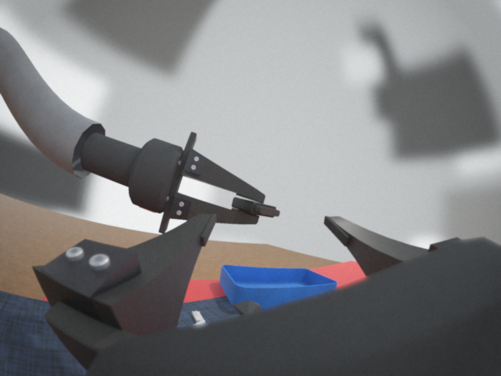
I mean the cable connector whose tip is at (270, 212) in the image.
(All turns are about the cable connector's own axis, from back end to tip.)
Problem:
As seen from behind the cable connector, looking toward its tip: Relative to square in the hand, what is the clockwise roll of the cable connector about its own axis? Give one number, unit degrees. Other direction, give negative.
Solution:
4.4
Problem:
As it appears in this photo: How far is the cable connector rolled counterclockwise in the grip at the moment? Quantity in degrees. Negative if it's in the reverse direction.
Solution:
4.4
